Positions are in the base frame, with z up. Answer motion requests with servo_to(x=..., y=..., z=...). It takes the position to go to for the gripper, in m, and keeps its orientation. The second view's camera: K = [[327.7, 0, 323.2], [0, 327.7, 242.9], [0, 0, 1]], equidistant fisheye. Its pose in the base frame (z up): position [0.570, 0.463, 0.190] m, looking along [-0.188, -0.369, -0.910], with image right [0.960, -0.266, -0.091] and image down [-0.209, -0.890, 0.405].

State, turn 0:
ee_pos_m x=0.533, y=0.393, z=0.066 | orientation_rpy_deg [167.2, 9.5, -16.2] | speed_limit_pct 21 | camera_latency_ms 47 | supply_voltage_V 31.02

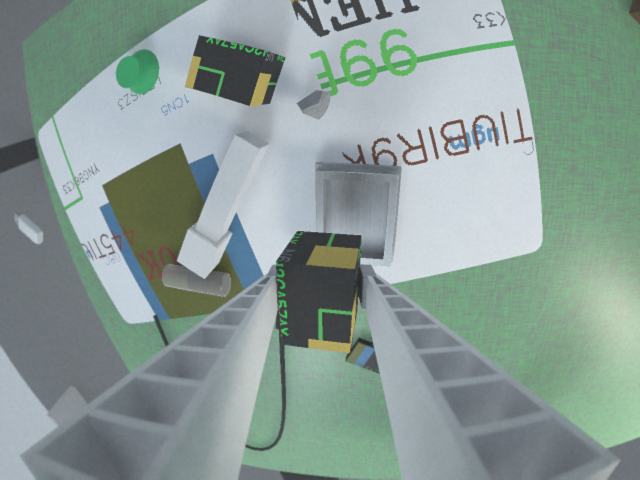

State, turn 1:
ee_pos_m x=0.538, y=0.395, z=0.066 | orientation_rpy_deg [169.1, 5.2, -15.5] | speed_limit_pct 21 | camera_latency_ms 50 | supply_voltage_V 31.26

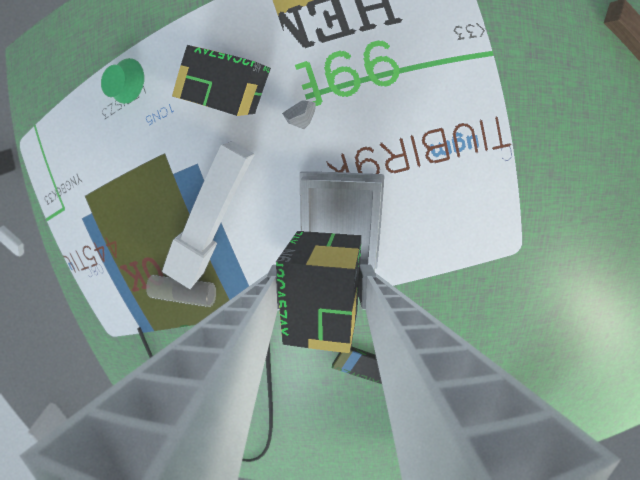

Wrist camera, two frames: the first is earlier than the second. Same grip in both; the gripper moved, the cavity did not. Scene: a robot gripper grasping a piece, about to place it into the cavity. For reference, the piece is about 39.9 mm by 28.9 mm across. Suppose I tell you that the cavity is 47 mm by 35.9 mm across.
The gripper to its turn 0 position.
servo_to(x=0.533, y=0.393, z=0.066)
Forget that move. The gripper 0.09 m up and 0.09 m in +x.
servo_to(x=0.628, y=0.395, z=0.156)
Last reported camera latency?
50 ms
